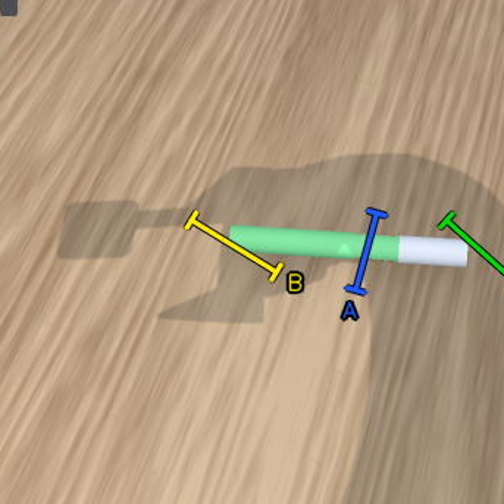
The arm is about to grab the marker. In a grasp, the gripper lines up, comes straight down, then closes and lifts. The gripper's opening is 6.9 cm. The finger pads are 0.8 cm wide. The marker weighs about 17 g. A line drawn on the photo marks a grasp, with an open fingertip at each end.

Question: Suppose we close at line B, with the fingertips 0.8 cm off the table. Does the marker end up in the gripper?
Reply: No.
